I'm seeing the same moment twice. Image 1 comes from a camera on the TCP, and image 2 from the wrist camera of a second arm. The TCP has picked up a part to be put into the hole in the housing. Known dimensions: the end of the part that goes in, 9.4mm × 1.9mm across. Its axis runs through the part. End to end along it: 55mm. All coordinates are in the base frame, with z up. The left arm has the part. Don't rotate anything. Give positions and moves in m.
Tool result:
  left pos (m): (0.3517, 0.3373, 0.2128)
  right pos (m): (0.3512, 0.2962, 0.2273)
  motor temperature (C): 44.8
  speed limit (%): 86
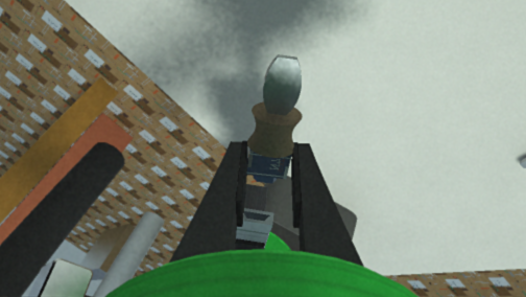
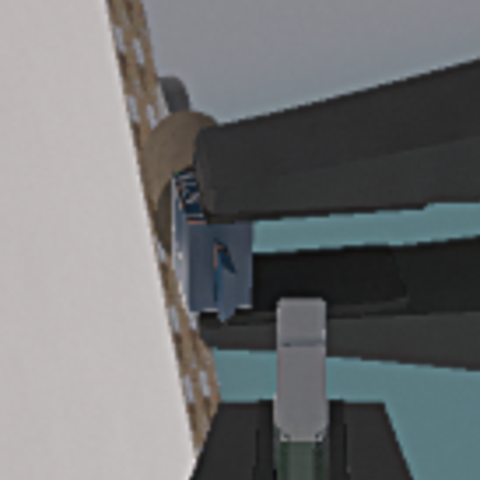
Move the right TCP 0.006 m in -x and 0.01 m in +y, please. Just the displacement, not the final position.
(-0.0060, 0.0100, 0.0000)
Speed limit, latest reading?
86%
